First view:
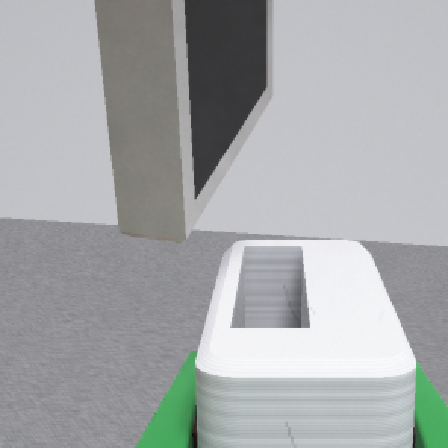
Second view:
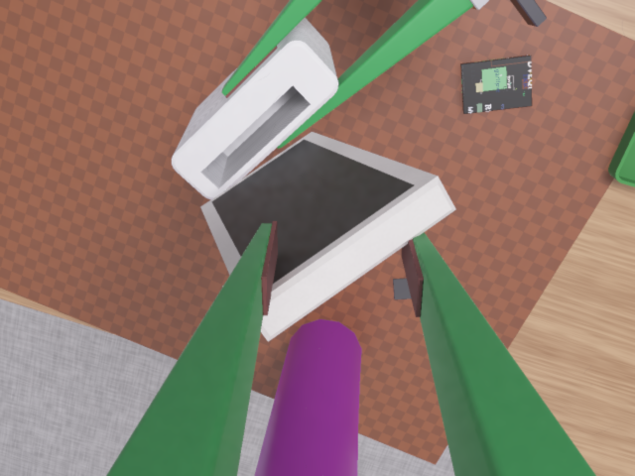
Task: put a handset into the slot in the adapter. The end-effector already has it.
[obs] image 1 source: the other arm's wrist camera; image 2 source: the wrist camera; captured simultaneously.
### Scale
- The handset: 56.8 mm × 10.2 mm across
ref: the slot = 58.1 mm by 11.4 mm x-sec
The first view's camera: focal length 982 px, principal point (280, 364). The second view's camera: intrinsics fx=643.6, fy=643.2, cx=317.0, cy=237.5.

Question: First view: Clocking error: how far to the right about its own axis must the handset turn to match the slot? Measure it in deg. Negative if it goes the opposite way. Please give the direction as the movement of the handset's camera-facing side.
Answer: 12
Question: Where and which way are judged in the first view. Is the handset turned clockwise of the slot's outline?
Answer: Yes.
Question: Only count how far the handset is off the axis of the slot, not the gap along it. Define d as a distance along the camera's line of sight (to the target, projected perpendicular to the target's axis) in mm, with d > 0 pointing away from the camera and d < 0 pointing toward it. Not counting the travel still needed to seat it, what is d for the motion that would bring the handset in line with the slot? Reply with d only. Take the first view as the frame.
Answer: -5.0
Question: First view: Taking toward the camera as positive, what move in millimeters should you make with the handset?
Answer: 5.0 mm
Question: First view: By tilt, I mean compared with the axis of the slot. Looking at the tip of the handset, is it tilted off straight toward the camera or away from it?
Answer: Away
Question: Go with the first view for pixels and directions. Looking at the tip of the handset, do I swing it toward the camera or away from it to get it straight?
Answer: Toward
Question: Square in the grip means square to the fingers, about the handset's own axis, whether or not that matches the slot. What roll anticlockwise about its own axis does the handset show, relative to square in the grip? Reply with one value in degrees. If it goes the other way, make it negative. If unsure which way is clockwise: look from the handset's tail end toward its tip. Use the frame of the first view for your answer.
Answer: 32
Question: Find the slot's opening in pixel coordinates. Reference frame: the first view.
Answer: (271, 280)
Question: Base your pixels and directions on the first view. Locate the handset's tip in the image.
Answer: (206, 162)
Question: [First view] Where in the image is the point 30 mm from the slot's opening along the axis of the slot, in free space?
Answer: (271, 97)
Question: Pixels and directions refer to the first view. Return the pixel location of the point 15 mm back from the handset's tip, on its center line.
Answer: (202, 74)
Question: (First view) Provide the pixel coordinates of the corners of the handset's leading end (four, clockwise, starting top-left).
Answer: (226, 101), (264, 104), (180, 242), (131, 236)
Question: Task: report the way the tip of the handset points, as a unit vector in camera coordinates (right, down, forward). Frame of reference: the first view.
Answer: [0.00, 0.80, 0.59]
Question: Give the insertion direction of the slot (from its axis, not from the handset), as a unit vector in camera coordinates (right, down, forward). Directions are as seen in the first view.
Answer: [0.00, 0.95, 0.31]
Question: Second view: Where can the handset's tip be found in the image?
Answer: (262, 178)
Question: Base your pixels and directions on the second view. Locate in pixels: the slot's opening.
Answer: (254, 139)
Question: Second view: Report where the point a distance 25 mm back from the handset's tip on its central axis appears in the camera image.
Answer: (273, 188)
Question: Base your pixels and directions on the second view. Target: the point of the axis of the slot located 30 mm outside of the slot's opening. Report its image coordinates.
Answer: (250, 162)
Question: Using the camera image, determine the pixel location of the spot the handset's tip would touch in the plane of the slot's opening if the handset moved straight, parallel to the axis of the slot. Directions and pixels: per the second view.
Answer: (264, 162)
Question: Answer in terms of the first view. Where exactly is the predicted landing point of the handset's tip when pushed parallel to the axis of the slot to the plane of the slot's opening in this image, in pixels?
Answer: (209, 274)
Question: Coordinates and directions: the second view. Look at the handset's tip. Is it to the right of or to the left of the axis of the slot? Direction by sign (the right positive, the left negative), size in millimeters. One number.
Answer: 6.0
